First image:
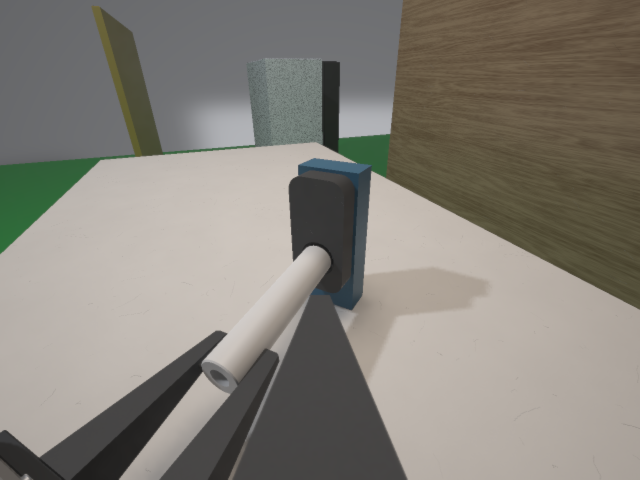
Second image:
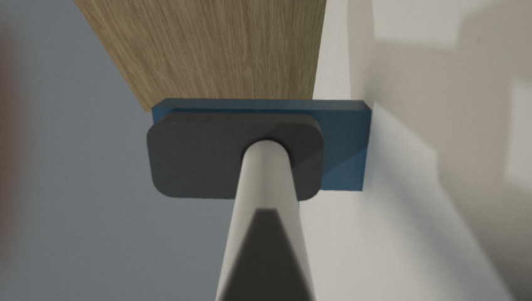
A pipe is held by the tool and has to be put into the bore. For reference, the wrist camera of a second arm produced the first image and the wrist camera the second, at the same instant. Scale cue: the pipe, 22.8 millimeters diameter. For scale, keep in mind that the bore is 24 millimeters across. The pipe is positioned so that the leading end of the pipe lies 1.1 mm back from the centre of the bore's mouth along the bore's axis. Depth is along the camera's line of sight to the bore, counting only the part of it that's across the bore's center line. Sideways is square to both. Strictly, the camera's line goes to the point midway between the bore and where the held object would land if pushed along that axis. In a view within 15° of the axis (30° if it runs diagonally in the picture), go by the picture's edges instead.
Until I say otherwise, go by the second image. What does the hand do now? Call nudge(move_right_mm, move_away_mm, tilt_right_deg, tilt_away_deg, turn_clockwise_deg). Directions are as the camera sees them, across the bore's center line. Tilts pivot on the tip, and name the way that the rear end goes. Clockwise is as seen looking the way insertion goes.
nudge(0.4, 0.0, -3, 4, 0)
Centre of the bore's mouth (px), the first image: (317, 258)
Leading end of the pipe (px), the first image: (316, 259)
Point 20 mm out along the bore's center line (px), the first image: (303, 272)
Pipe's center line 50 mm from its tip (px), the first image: (281, 302)
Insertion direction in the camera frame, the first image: [0.49, -0.42, 0.76]
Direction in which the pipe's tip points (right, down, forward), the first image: [0.43, -0.48, 0.77]
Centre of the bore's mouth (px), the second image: (267, 161)
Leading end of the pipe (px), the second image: (266, 162)
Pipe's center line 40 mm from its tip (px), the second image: (266, 198)
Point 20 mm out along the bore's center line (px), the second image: (264, 179)
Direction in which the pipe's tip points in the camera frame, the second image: [0.00, -0.30, 0.95]
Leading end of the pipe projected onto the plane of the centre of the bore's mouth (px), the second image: (266, 161)
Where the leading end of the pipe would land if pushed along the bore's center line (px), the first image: (317, 258)
